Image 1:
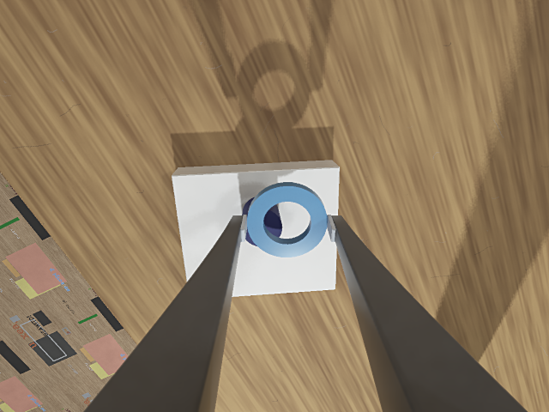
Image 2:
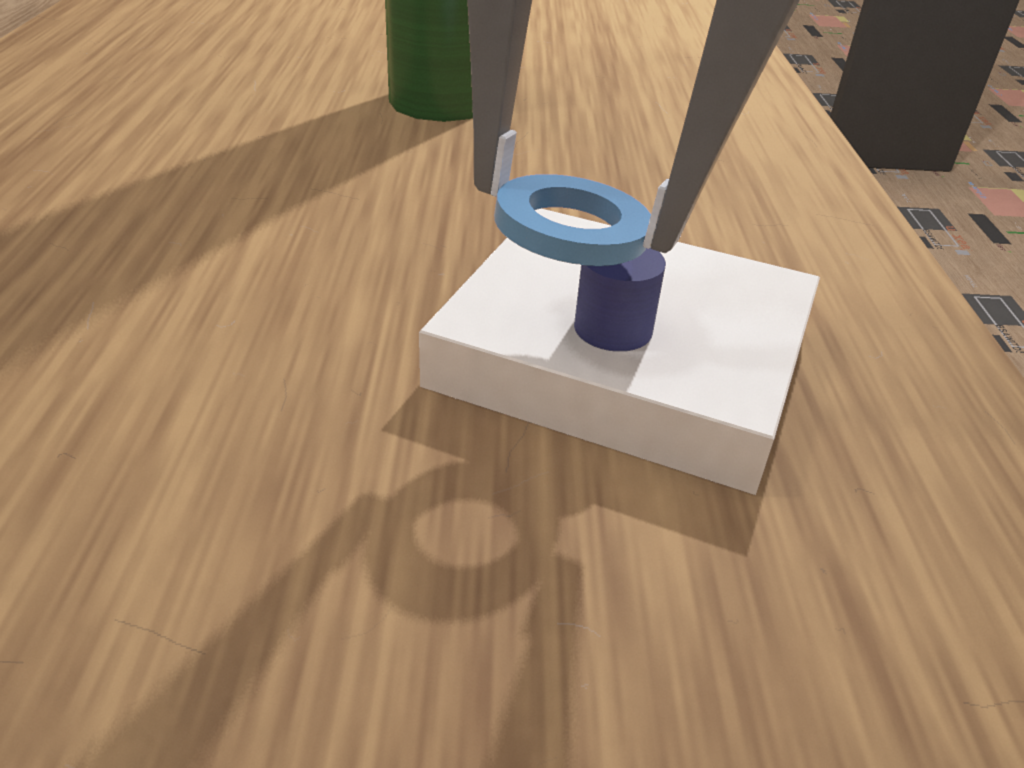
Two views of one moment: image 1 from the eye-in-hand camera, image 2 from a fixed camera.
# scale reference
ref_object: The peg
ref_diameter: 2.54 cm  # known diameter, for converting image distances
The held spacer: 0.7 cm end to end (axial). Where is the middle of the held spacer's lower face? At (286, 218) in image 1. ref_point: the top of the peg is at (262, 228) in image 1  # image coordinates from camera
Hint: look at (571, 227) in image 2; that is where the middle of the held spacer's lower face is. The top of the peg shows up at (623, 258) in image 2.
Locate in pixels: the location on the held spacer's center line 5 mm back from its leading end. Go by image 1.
(287, 222)
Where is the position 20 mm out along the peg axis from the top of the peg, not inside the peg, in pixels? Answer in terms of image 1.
(263, 242)
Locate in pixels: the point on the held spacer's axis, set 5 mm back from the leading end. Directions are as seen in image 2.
(574, 212)
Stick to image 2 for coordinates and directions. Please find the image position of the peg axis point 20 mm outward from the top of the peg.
(633, 198)
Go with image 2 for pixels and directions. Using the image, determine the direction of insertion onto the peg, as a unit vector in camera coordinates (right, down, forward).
[-0.05, 0.78, 0.63]
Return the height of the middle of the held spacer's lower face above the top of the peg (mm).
12 mm
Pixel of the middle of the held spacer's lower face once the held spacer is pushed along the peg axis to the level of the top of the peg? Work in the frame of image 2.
(567, 263)
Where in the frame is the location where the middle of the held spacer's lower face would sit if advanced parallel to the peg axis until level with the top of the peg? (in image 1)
(284, 211)
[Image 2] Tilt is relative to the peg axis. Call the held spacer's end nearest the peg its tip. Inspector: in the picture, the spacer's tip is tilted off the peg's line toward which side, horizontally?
Left
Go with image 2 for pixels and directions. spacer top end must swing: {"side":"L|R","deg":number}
{"side":"L","deg":5}
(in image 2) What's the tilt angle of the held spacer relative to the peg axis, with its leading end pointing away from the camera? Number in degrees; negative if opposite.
-3
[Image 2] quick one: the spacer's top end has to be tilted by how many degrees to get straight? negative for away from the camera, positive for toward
+3°
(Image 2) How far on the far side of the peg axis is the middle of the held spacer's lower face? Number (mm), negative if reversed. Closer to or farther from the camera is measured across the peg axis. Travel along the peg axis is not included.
-6
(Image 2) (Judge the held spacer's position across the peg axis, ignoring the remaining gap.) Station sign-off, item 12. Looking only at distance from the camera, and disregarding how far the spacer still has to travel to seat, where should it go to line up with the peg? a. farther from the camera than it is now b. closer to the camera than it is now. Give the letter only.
a
